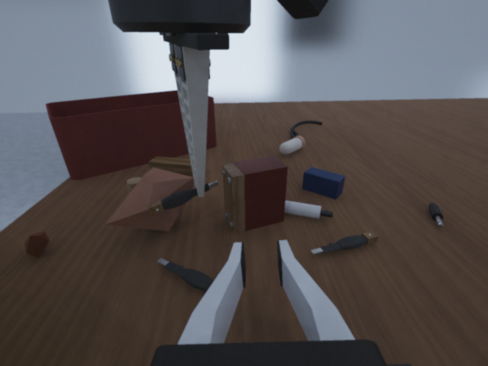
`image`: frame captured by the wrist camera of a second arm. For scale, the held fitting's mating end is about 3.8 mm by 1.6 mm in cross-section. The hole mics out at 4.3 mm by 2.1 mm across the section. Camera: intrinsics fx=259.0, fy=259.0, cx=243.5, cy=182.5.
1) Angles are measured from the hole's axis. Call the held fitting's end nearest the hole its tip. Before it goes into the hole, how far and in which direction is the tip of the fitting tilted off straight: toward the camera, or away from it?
7.0° away from the camera
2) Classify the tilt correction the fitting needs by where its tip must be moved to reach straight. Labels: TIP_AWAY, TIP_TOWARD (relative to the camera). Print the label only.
TIP_TOWARD
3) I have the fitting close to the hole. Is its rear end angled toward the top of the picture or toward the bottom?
Bottom
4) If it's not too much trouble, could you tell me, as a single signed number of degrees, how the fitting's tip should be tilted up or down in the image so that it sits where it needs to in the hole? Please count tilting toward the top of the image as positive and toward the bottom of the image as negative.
-11.1°
